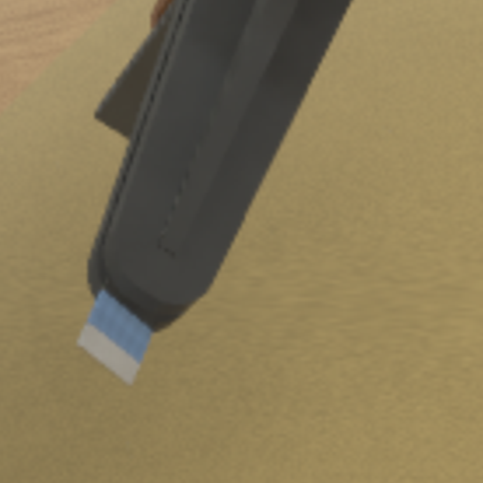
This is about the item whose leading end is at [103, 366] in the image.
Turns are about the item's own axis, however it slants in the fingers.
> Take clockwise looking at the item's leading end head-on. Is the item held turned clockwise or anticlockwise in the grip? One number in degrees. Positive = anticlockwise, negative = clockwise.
-13.5
